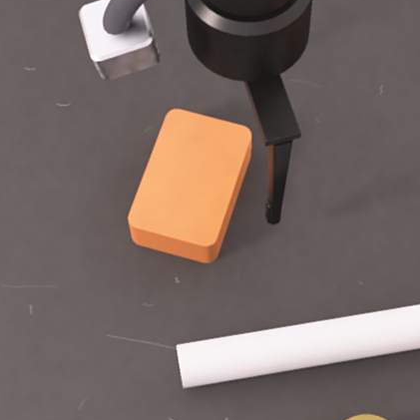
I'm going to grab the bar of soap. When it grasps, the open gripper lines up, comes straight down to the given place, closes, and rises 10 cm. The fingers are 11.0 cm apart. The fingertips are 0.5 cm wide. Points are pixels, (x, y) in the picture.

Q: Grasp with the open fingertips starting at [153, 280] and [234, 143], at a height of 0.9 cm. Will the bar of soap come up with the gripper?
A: No
